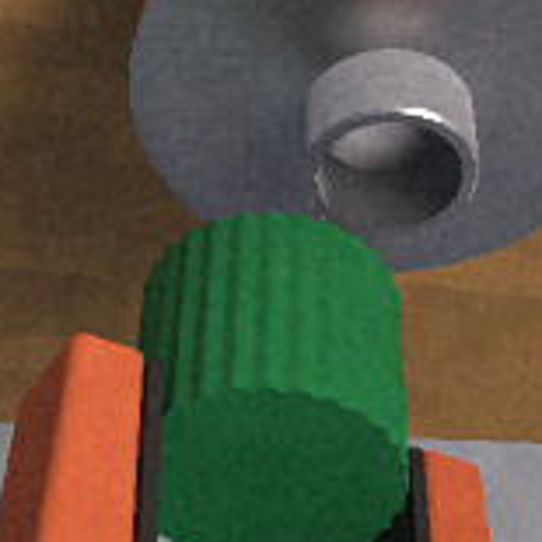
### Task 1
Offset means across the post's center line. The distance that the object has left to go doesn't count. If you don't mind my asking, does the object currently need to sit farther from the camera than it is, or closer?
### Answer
farther
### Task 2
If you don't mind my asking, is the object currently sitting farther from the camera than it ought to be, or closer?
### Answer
closer
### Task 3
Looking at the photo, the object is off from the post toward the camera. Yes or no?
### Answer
Yes
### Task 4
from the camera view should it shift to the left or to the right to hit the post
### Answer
to the right
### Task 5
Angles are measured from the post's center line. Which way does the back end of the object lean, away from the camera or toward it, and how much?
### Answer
Toward the camera, 3 degrees.
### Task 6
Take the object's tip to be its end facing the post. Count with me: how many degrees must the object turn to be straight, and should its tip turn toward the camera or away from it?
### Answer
3 degrees, toward the camera.
